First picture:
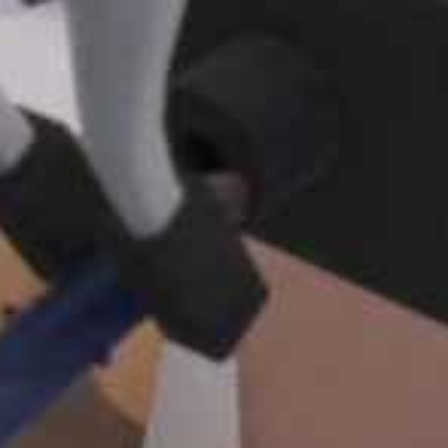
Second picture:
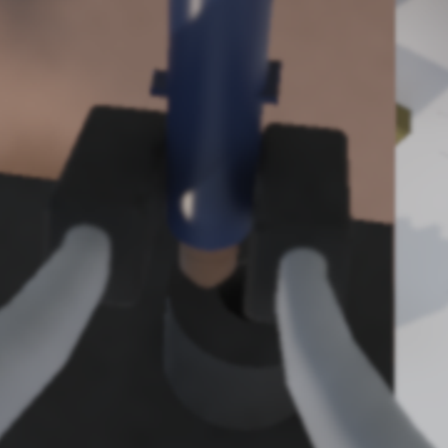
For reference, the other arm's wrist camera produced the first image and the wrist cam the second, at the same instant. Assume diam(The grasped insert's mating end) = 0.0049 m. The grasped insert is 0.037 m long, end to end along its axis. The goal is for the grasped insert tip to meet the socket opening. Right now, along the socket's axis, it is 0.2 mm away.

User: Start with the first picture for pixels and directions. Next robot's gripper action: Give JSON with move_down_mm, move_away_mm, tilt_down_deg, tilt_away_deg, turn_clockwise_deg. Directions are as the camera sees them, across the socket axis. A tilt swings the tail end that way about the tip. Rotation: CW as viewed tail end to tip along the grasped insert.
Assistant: {"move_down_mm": -3.5, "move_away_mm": 2.2, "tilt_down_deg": -3, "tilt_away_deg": 0, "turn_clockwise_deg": 0}
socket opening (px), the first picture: [201, 161]
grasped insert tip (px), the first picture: [235, 185]
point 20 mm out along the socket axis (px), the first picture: [41, 275]
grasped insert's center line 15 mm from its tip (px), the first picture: [125, 280]
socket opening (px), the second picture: [252, 290]
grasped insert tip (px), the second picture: [207, 274]
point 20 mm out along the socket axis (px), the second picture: [277, 142]
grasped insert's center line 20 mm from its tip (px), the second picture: [214, 115]
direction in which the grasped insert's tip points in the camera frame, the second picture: [-0.04, 0.74, 0.67]
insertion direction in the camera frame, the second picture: [-0.08, 0.71, 0.70]
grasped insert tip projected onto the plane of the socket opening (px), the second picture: [206, 275]
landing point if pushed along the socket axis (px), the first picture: [236, 184]
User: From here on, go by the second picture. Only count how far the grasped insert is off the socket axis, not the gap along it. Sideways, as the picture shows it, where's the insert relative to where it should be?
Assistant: Too far left
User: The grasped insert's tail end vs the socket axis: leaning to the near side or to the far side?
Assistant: far side
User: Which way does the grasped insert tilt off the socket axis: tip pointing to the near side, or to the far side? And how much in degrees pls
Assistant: near side, 2°
